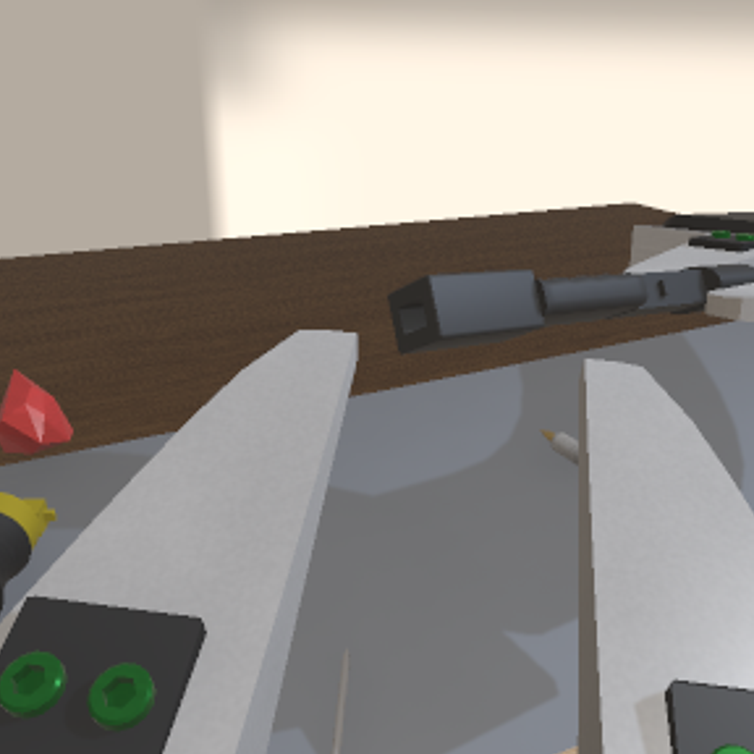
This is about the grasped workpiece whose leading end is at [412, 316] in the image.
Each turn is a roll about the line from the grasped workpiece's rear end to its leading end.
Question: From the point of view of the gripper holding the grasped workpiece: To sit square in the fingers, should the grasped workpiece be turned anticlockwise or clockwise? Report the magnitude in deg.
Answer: anticlockwise, 24 degrees
